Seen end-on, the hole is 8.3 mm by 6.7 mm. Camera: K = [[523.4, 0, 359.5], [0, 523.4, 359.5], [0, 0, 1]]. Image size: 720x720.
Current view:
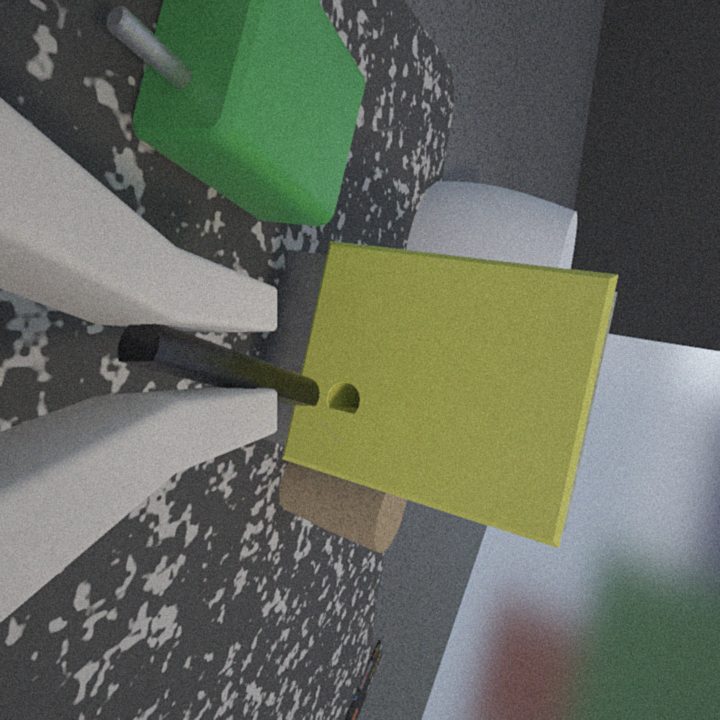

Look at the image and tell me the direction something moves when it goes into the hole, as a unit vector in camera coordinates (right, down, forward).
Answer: [0.39, 0.09, 0.91]
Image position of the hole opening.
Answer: (343, 399)
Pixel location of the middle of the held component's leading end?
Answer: (303, 395)
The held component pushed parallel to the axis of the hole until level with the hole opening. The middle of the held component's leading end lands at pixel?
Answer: (341, 397)
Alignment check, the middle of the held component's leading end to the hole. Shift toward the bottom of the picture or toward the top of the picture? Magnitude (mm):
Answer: Down, 0.5 mm
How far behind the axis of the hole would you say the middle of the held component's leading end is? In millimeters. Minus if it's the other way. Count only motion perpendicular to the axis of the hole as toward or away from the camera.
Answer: 0.5
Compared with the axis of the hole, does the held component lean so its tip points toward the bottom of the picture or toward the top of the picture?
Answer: Down
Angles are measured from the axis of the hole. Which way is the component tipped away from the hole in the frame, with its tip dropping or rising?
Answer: dropping
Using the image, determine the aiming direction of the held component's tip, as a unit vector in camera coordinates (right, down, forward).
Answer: [0.42, 0.21, 0.88]
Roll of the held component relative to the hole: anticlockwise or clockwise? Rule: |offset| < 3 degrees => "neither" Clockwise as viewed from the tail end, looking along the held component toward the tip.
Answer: Anticlockwise
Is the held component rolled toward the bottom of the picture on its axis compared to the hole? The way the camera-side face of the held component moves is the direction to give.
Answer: No
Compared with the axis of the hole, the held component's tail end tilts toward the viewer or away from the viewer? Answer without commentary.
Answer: Away
